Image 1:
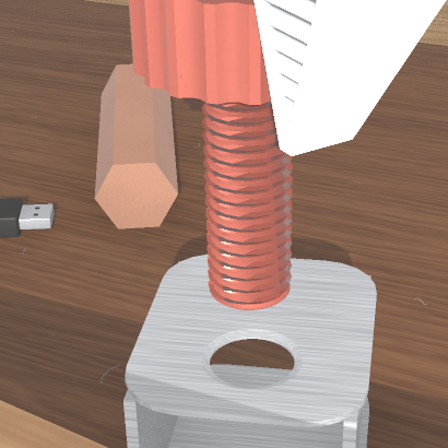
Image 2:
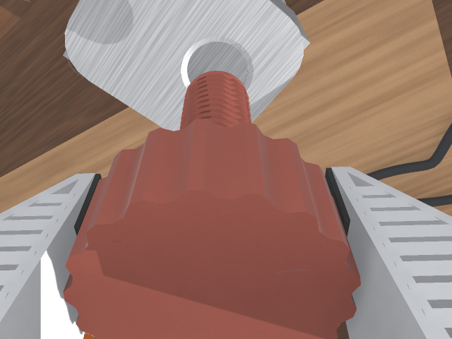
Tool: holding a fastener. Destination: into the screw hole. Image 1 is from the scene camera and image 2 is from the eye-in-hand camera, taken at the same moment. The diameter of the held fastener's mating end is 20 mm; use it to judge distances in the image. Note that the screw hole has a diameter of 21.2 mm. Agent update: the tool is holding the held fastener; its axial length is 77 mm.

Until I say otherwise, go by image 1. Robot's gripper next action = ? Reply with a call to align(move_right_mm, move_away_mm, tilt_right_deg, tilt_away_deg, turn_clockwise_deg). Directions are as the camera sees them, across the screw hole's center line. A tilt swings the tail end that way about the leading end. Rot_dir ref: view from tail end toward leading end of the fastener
align(0.4, 0.2, 0, 0, 0)
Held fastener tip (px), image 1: (249, 289)
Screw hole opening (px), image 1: (252, 358)
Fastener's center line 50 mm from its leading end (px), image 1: (247, 92)
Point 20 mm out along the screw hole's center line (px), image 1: (251, 290)
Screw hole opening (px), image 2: (217, 72)
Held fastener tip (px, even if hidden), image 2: (216, 99)
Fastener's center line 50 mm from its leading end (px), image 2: (214, 201)
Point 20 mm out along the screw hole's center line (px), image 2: (216, 97)
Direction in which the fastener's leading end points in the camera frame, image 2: [0.00, -0.59, 0.81]
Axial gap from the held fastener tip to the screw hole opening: 20.6 mm
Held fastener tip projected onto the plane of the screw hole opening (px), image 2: (217, 73)
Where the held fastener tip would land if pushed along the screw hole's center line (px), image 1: (250, 358)
